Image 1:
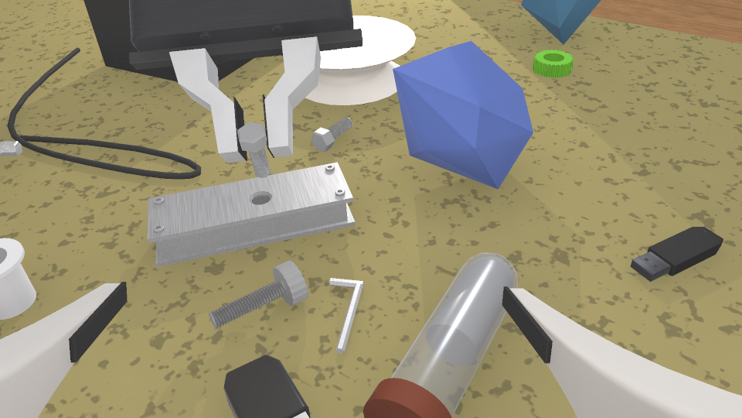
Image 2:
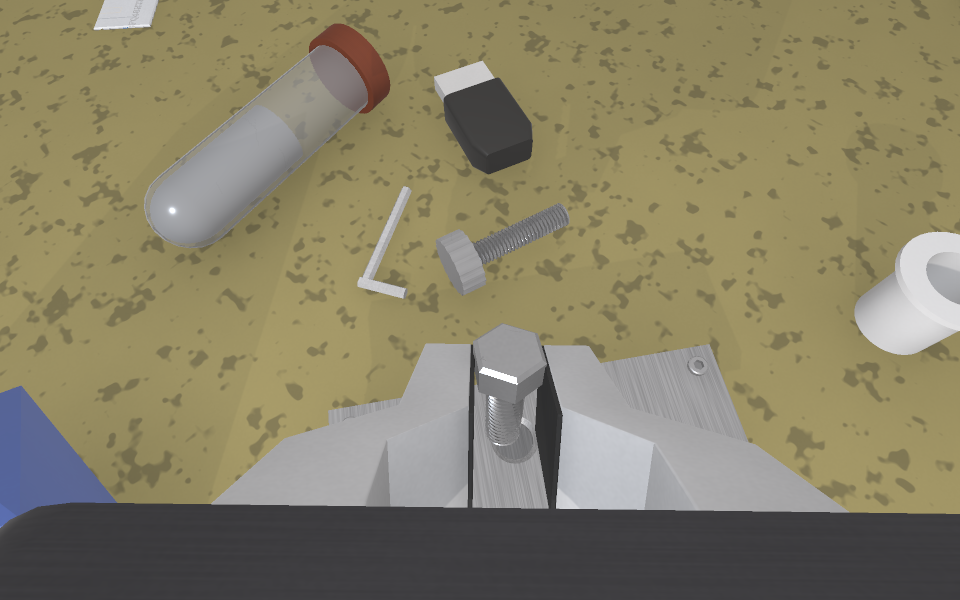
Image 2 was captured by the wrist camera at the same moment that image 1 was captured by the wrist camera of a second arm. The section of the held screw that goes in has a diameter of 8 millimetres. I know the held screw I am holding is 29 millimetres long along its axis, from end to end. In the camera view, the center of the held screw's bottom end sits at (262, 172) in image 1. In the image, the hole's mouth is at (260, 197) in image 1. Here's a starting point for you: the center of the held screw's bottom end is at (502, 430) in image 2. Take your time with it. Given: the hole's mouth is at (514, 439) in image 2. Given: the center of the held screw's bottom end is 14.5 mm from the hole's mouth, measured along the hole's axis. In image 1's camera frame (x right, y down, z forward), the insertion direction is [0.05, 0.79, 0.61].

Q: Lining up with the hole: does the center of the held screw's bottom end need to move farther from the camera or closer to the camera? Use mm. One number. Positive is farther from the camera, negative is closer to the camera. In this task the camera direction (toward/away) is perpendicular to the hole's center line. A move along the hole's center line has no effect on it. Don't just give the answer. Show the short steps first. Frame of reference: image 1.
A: Image 1: tip at (262, 172), hole at (260, 197)
Image 2: tip at (502, 430), hole at (514, 439)
Let g be the gap along the axis, d the offset away from image 1's camera, and s the offset to the right in image 1
s ≈ 3.6 mm
In image 1 it looks 12.4 mm out along the axis: 0.82 g + 0.57 d = 12.4
In image 2 it looks 1.2 mm out along the axis: 0.22 g - 0.91 d - 0.35 s = 1.2
Solving: g = 14.6 mm, d = 0.8 mm
Final answer: -0.8
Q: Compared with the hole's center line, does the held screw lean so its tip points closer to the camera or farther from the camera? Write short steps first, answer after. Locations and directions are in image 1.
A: If it were straight, the held screw would be seen about 57° from end-on
It's seen about 42° from end-on
Its back end leans 57 - 42 = 15° closer to the camera, so its tip points farther from the camera
Final answer: Farther
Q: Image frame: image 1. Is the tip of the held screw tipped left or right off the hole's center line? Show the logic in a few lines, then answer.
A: Tip at (262, 172)
20 mm back along its center line: (255, 145)
If it were straight, that would be at (256, 137)
The difference has a component of 2.9 px left
At about 2.11 px/mm, that's 2.9 / 2.11 = 1.4 mm
Its back end leans asin(1.4 / 20) = 4° that way, so its tip points right
Final answer: Right
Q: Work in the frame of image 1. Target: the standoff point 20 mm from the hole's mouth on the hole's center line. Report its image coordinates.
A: (254, 165)
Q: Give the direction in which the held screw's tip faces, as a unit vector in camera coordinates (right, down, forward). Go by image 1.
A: [0.04, 0.60, 0.80]
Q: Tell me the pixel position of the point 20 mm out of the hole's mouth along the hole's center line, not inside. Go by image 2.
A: (518, 418)
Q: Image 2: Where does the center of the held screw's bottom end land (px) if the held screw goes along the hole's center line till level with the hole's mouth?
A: (500, 445)
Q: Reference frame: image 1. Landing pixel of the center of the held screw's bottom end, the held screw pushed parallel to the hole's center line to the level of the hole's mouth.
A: (267, 195)
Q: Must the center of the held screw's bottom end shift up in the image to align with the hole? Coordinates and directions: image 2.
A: Yes
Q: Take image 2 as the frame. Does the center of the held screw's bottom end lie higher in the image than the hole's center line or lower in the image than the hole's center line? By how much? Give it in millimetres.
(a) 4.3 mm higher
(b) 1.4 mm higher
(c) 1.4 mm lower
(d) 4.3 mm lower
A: c
